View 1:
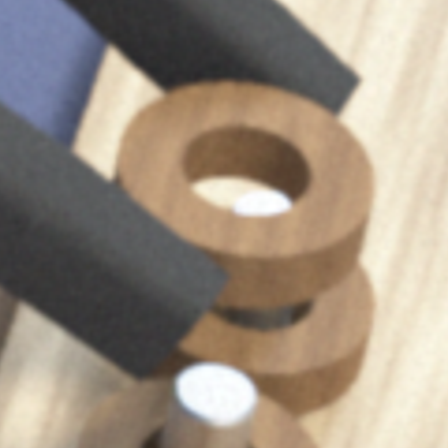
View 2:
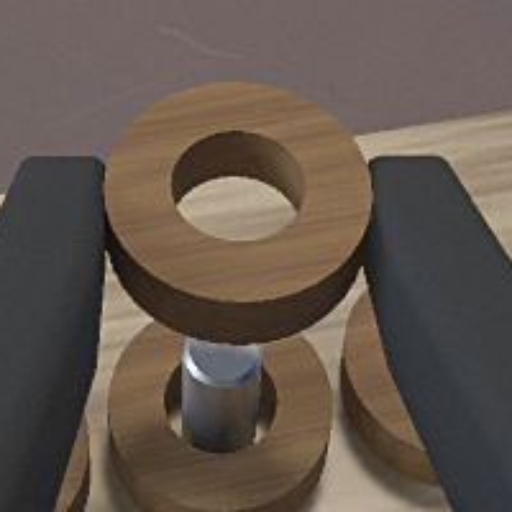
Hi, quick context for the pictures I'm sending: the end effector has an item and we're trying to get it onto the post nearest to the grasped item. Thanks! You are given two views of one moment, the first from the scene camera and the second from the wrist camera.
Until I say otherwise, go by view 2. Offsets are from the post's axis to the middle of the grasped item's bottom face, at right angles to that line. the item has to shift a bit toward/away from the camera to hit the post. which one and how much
away, 1.2 mm

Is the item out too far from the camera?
No
